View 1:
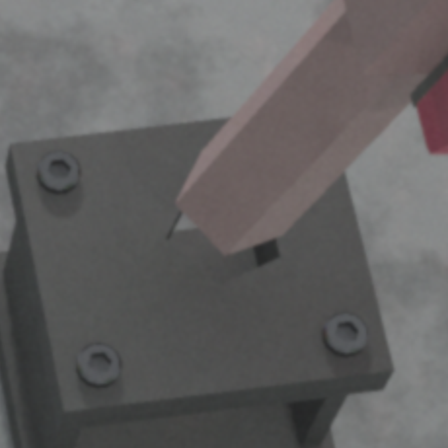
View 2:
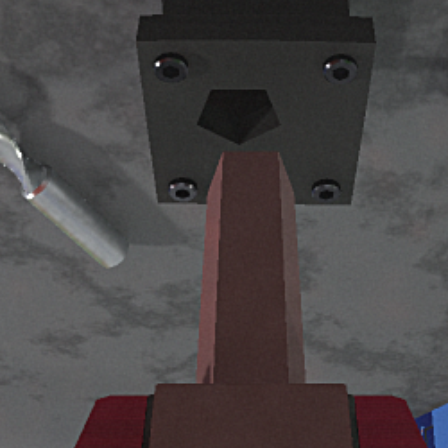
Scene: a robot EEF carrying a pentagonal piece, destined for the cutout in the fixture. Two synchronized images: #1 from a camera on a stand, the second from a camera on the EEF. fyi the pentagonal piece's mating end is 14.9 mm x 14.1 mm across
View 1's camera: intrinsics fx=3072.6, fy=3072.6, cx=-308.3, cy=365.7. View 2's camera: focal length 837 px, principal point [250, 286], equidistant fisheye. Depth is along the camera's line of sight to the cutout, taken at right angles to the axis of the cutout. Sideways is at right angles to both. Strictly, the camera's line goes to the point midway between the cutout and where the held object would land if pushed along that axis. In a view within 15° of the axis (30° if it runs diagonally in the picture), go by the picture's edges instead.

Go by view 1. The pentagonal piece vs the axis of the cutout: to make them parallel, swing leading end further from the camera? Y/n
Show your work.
Leading end at [228, 205]
50 mm back along its center line: [410, 7]
If it were straight, that would be at [304, 10]
The difference has a component of 46.1 px further from the camera
At about 7.57 px/mm, that's 46.1 / 7.57 = 6.1 mm
Its tail end leans asin(6.1 / 50) = 7° that way, so its leading end points nearer to the camera
Answer: Yes
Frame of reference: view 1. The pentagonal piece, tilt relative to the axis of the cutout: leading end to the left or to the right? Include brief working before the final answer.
Leading end at [228, 205]
50 mm back along its center line: [410, 7]
If it were straight, that would be at [304, 10]
The difference has a component of 97.6 px to the right
At about 8.91 px/mm, that's 97.6 / 8.91 = 11.0 mm
Its tail end leans asin(11.0 / 50) = 13° that way, so its leading end points to the left
Answer: Left
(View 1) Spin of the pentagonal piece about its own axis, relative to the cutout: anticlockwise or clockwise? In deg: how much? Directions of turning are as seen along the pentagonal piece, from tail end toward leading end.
0°
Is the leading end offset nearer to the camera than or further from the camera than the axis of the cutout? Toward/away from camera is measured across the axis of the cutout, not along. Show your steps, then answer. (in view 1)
View 1: leading end at [228, 205], cutout at [225, 231]
View 2: leading end at [250, 180], cutout at [238, 115]
Let g be the gap along the axis, d the offset away from view 1's camera, and s the offset to the right in view 1
s ≈ -0.8 mm
In view 1 it looks 3.3 mm out along the axis: 0.46 g + 0.89 d = 3.3
In view 2 it looks 11.0 mm out along the axis: 0.72 g - 0.34 d - 0.6 s = 11.0
Solving: g = 13.2 mm, d = -3.1 mm
Answer: Nearer
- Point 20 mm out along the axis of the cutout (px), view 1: [252, 162]
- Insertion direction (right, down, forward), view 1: [-0.01, 0.39, 0.92]
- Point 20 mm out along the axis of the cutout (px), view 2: [236, 203]
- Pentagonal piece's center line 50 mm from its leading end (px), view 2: [250, 414]
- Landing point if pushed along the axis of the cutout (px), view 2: [251, 124]
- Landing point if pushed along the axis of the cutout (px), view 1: [211, 248]
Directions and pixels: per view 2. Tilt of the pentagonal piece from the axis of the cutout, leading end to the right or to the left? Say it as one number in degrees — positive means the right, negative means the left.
0
